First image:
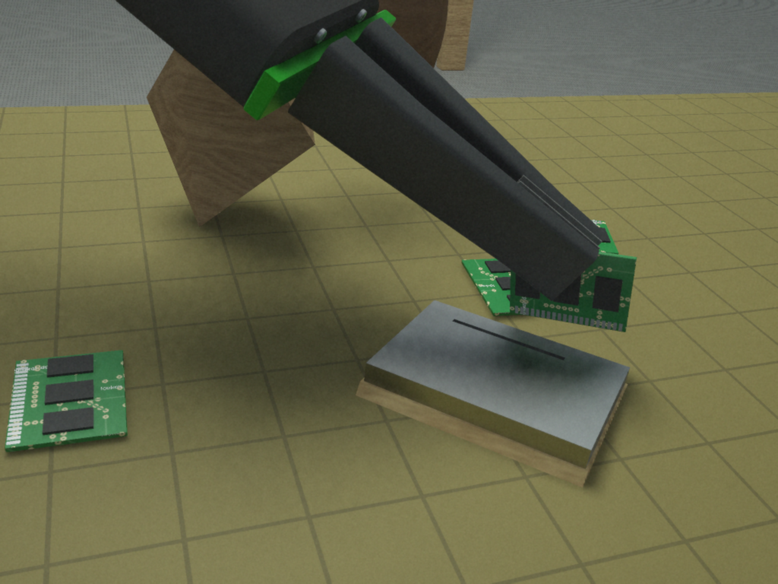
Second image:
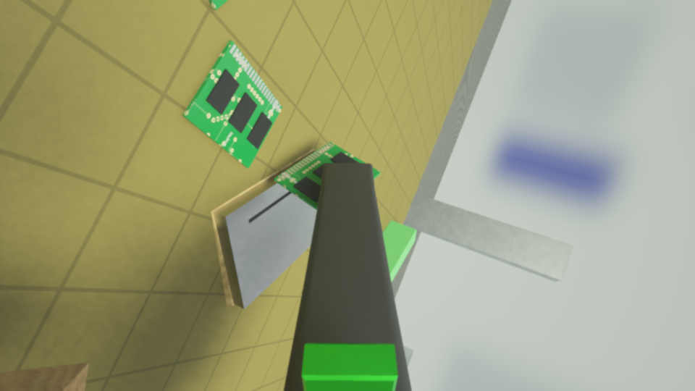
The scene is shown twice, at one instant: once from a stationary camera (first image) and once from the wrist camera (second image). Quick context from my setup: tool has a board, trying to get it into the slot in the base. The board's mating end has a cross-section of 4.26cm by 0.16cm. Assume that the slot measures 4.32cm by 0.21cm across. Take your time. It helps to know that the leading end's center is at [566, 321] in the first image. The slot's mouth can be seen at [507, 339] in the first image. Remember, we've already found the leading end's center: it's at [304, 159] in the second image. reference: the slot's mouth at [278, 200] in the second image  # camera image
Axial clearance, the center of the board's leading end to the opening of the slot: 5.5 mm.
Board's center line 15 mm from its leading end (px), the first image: [569, 290]
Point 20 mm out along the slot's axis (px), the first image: [518, 290]
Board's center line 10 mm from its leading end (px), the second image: [319, 169]
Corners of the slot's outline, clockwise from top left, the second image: [248, 219], [303, 181], [303, 184], [249, 223]
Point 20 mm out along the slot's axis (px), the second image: [311, 211]
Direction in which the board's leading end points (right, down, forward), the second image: [-0.79, -0.52, 0.32]
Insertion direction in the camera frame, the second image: [-0.87, -0.25, 0.42]
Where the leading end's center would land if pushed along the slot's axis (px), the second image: [295, 157]
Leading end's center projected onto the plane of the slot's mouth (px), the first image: [563, 333]

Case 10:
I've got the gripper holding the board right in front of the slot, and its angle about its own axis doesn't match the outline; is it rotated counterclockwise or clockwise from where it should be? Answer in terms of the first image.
It's rotated 7° counterclockwise from where it should be.

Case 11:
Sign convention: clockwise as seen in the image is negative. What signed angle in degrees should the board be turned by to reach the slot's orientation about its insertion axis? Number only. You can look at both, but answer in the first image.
-7

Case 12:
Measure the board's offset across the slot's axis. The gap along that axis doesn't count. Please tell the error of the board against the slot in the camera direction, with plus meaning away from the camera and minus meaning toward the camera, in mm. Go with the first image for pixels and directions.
+14.0 mm

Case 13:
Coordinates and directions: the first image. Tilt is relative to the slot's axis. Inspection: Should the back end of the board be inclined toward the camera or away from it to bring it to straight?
The back end should be inclined 15° away from the camera.

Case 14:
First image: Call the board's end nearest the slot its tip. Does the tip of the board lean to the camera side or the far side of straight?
It leans to the far side, by 15°.
